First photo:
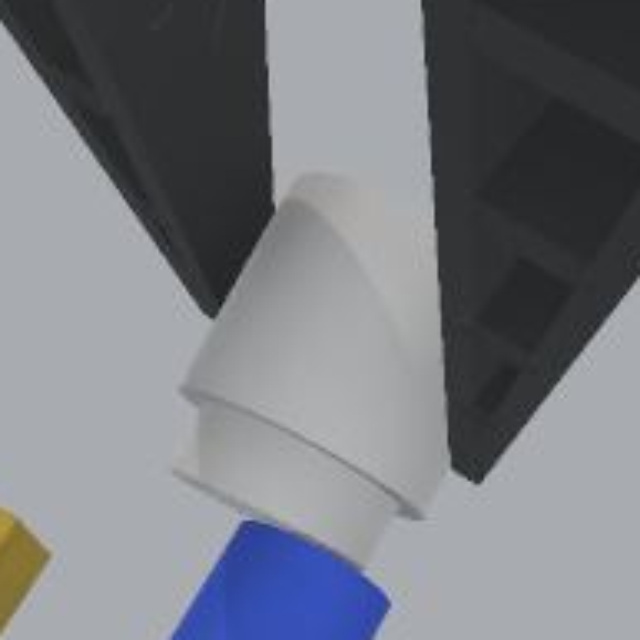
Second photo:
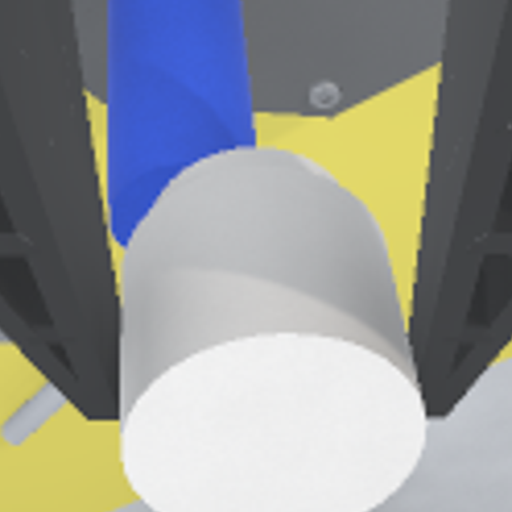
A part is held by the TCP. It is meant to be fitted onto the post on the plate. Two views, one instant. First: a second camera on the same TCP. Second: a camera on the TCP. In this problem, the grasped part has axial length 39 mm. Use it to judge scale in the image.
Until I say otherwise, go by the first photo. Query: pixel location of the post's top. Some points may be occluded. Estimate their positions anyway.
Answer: [315, 566]
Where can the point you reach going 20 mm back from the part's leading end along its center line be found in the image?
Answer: [341, 385]
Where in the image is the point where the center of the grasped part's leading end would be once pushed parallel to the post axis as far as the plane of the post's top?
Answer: [257, 540]
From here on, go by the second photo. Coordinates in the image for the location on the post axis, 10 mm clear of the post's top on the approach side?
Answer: [190, 273]
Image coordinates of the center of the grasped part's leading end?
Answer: [250, 230]
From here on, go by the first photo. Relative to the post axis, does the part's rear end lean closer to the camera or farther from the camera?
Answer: closer
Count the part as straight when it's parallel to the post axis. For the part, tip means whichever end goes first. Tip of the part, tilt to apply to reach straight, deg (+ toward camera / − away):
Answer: 10°
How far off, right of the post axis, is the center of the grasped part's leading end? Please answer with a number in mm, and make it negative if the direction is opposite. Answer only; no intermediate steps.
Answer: -7.9
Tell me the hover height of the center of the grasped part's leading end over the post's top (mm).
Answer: 2.7
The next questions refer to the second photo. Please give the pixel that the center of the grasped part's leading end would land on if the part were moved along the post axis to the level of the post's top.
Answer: [248, 215]
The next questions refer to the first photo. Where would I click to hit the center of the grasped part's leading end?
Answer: [267, 522]
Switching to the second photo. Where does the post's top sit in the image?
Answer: [186, 216]
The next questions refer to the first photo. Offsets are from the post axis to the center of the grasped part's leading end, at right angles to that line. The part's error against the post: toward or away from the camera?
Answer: Away
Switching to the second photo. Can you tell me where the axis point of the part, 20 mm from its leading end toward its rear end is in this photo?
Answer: [261, 330]
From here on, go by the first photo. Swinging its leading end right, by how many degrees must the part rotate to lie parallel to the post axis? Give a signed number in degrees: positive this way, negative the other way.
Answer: -2
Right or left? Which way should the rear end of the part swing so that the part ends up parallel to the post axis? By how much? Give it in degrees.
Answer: 2 degrees right
